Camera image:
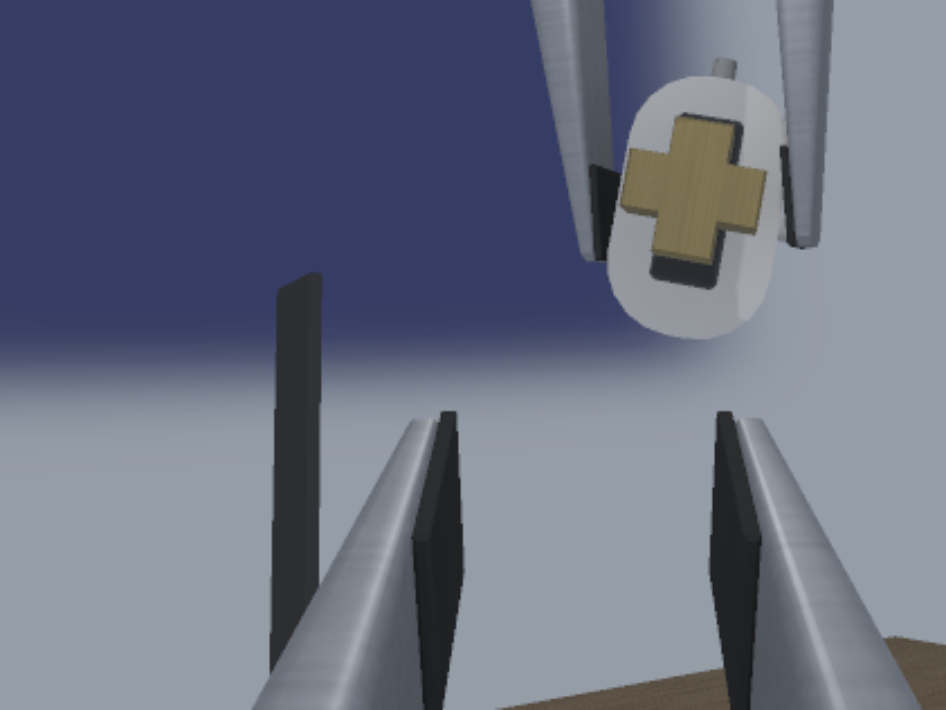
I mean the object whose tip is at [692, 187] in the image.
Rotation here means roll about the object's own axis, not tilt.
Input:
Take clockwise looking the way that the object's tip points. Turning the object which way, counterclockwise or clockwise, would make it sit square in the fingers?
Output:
Clockwise
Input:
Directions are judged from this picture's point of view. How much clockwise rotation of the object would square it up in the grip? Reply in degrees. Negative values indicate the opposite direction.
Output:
-14
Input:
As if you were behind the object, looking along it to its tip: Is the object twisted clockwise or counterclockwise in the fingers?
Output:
Counterclockwise
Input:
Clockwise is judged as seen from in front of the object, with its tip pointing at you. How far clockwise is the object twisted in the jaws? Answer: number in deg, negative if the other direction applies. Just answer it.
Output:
14
